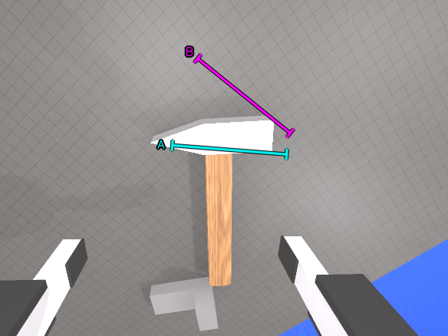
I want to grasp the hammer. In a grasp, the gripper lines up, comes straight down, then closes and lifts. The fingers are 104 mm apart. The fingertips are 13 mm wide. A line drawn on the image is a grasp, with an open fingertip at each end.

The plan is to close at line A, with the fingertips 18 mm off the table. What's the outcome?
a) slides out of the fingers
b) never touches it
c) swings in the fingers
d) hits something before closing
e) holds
d
